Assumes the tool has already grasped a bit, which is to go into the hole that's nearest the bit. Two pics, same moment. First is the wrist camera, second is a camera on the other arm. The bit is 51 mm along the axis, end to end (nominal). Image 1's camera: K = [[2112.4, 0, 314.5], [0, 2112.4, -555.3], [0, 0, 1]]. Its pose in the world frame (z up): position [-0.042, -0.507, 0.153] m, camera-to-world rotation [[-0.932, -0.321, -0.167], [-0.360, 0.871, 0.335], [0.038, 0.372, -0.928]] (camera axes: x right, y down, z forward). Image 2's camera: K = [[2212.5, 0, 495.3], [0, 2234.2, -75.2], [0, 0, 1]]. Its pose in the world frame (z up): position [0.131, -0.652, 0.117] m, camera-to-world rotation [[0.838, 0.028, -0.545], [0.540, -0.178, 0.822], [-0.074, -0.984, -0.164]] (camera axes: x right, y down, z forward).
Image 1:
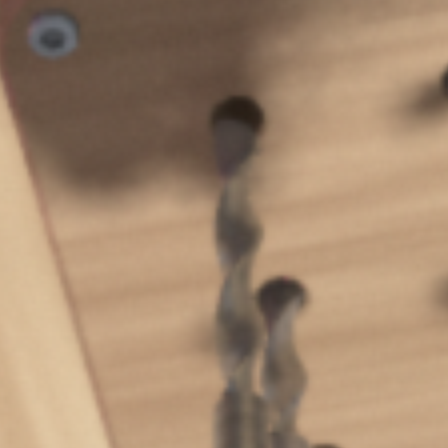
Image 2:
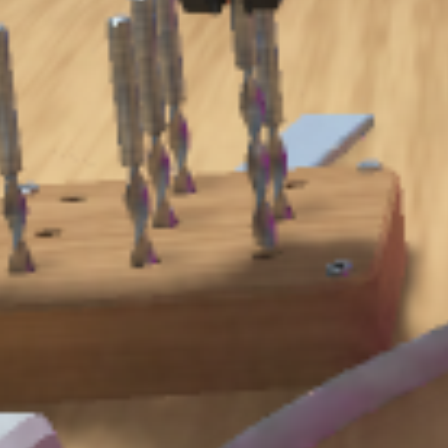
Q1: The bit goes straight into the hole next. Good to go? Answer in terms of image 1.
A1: Yes. It's lined up and straight, so slide it straight in.
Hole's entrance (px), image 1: [238, 120]
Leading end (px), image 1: [238, 131]
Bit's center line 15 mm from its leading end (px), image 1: [239, 268]
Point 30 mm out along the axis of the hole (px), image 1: [239, 418]
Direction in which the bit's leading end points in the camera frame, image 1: [-0.04, -0.37, 0.93]
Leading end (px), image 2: [265, 245]
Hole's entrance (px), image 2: [266, 253]
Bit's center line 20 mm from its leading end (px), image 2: [253, 118]
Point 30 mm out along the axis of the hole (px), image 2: [248, 61]
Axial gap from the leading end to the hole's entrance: 1.3 mm
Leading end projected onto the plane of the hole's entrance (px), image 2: [266, 253]
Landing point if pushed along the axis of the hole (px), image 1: [238, 120]
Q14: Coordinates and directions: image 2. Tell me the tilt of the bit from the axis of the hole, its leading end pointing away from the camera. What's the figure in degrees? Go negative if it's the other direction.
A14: -0.1
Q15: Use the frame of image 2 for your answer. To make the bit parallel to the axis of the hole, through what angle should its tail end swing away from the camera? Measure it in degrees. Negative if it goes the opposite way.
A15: -0.1
